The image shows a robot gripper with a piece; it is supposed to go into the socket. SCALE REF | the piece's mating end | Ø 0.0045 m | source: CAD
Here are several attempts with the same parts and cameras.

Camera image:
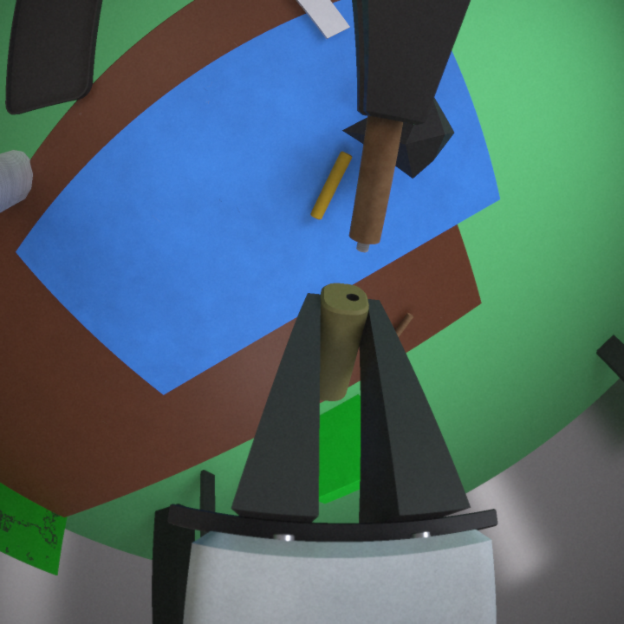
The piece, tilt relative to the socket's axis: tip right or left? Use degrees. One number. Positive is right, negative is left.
0
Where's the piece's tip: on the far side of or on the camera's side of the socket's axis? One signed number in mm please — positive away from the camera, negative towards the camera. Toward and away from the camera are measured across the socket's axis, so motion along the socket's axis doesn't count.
0.0

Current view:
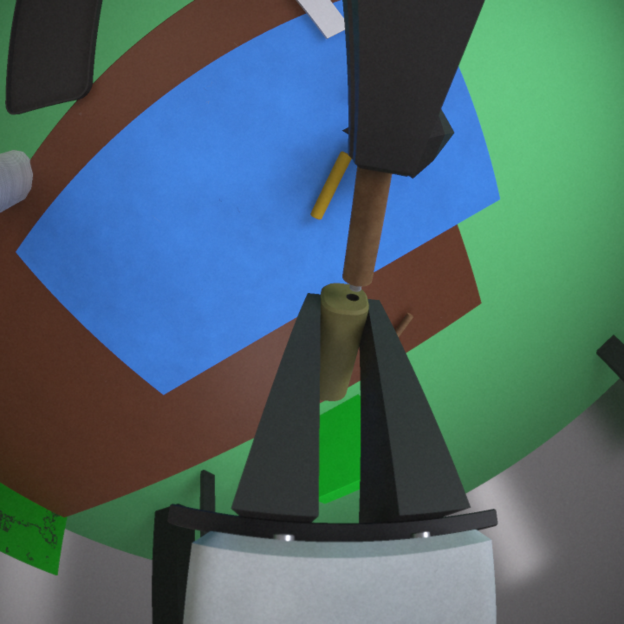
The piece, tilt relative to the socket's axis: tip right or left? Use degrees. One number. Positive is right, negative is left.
+1
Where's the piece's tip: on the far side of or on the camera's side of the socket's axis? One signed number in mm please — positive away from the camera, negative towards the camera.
-1.4

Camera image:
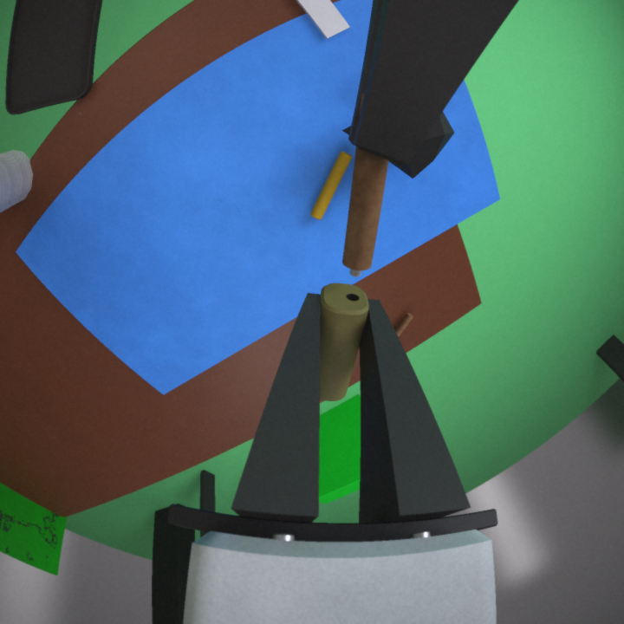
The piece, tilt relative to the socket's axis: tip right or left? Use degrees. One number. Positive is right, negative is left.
+2
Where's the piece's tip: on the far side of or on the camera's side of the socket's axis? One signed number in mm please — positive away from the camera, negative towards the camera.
+3.8
